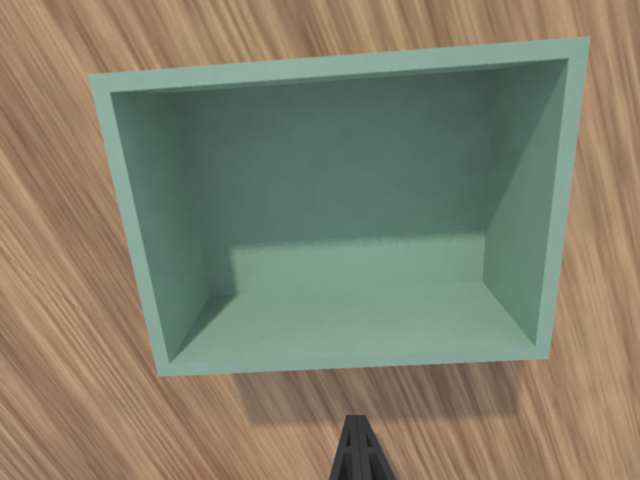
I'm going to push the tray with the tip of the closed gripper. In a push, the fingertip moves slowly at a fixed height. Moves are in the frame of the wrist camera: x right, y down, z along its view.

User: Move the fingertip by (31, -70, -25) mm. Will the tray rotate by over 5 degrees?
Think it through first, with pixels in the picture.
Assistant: The push goes from (355, 426) to (464, 235).
In the picture, it goes mostly up.
The center of mass is at (339, 203). Projected to the push's height, it's at (340, 207).
The push's line passes right of the center of mass.
Pushing up, right of the center of mass, turns it counterclockwise.
Answer: Yes.

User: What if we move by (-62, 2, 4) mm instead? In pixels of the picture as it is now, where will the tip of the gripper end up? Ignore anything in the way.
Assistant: (190, 426)

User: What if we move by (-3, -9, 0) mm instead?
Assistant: (347, 402)

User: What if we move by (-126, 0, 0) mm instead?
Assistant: (12, 426)

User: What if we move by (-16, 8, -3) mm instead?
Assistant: (312, 451)

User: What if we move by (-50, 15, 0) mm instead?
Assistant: (219, 465)
